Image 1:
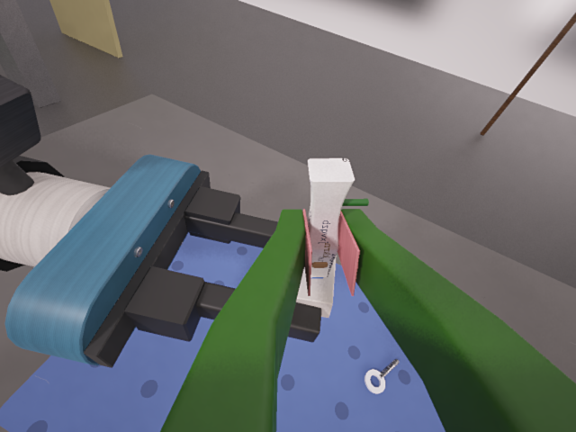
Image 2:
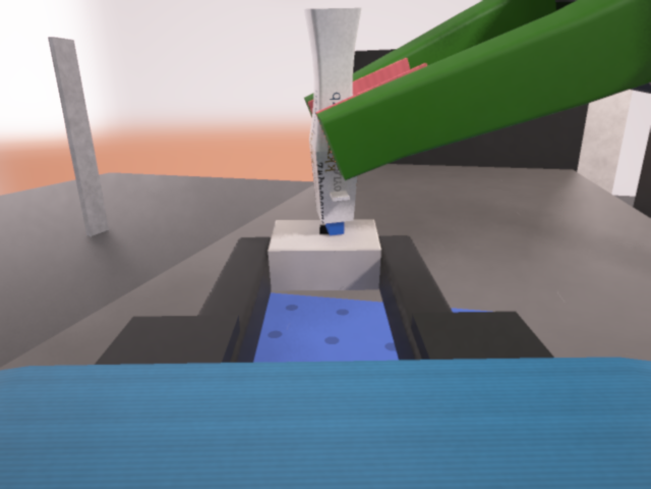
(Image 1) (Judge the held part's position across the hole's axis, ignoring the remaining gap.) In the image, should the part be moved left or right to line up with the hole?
Right
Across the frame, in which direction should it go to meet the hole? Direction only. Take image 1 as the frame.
right
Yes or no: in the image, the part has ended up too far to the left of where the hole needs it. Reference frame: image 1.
Yes
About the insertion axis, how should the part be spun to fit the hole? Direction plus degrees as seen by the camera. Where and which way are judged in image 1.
CW 11°
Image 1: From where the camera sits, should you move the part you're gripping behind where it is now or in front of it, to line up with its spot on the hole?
Behind
